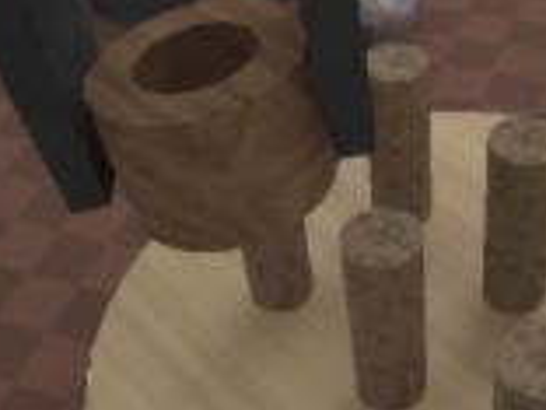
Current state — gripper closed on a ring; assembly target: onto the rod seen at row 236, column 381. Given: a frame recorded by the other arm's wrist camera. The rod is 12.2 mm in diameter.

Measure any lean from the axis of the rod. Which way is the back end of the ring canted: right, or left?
It's canted left.
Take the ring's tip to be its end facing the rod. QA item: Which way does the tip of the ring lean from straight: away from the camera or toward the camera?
The tip leans 3° toward the camera.
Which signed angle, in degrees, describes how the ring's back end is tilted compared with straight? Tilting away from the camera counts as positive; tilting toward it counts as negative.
+3°
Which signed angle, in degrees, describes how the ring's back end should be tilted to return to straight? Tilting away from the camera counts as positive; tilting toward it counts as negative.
-3°
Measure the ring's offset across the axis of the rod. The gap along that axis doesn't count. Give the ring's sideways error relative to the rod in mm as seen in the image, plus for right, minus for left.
-19 mm
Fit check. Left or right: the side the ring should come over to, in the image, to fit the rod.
Right
